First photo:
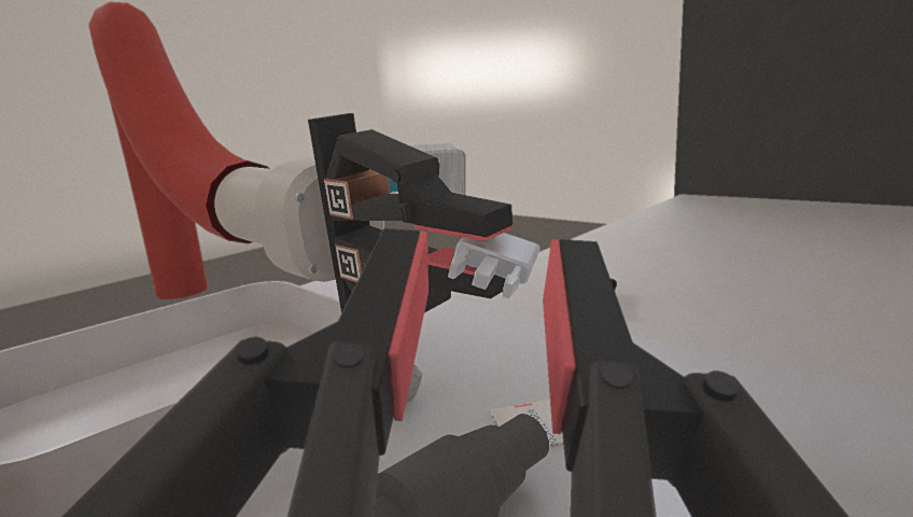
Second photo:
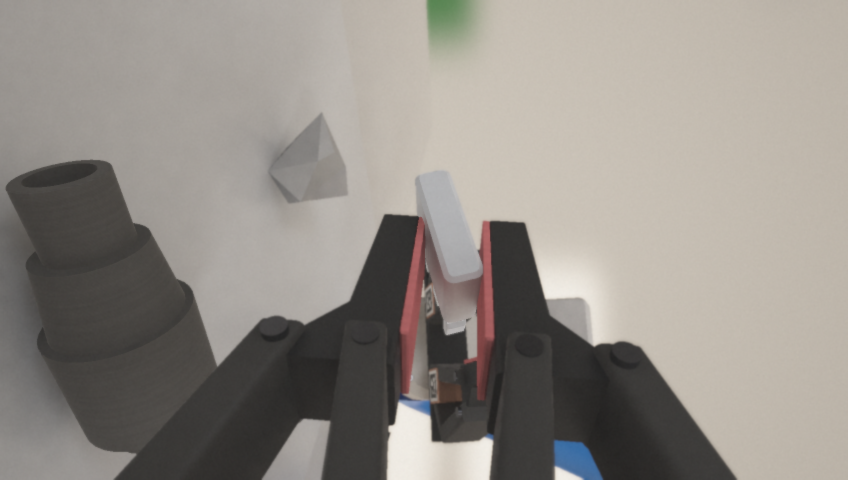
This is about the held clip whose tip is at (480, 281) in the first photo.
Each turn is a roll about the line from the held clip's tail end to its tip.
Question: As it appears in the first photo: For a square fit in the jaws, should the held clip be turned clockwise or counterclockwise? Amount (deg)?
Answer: 19° counterclockwise

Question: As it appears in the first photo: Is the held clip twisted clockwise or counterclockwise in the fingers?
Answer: clockwise

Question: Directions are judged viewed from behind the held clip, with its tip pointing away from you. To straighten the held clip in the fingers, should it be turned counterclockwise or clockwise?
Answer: clockwise

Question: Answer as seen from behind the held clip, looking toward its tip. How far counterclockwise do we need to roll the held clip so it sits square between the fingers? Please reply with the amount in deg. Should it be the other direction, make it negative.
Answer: -19
